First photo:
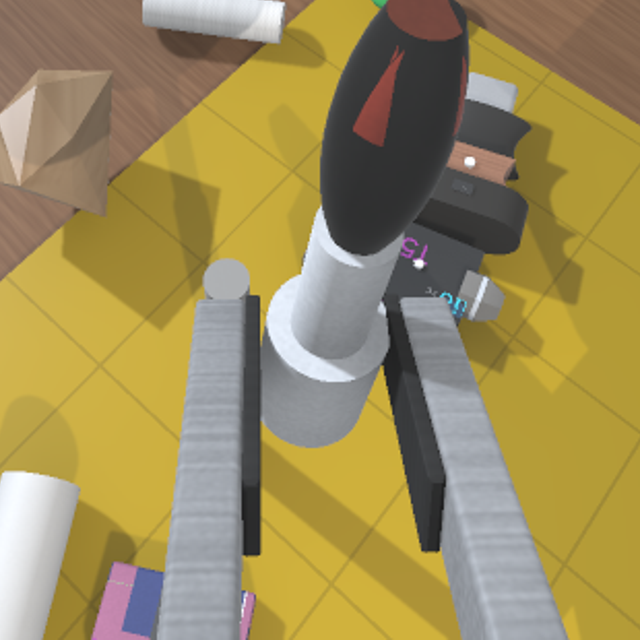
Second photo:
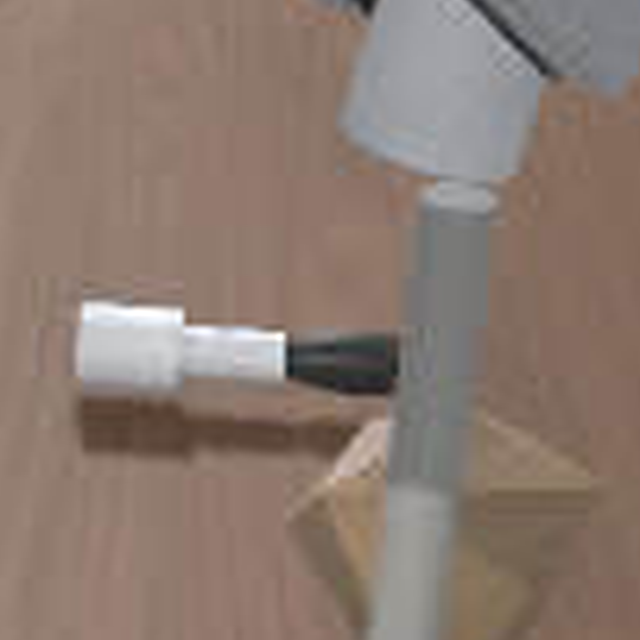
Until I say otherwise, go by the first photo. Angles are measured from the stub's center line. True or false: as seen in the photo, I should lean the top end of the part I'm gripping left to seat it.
True

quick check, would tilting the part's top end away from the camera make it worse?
yes

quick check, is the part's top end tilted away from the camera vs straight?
yes

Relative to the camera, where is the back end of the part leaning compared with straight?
Away from the camera

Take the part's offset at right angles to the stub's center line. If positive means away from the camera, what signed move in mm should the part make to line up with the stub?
+22.7 mm

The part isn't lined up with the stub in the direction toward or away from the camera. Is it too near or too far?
Too near

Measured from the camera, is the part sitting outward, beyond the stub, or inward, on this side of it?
Inward

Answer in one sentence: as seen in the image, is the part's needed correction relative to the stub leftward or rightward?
Its needed correction is leftward.

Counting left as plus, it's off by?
-12.2 mm
